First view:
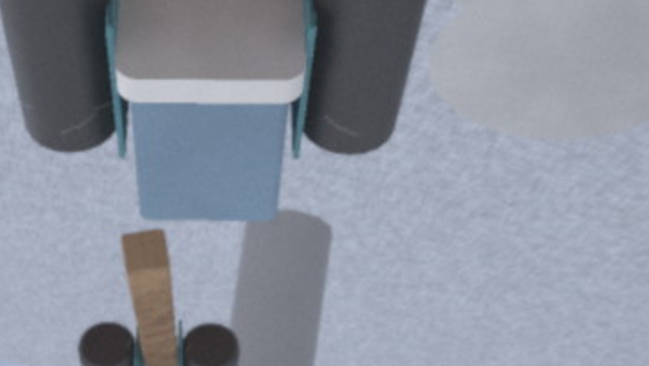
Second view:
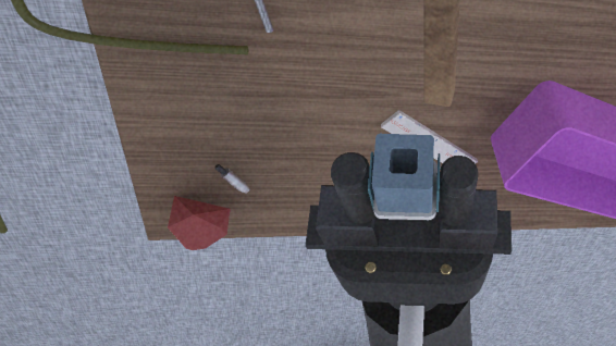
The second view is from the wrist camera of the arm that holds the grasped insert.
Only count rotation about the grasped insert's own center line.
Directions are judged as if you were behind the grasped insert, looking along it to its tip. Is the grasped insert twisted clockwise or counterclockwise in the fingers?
Clockwise
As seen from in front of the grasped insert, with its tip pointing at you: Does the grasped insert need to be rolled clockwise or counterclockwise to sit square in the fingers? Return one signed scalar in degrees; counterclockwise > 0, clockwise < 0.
-10
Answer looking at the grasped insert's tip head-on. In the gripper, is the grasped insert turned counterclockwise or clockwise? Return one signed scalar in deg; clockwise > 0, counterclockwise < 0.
-10
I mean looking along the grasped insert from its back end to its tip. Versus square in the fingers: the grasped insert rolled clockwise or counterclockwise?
Clockwise
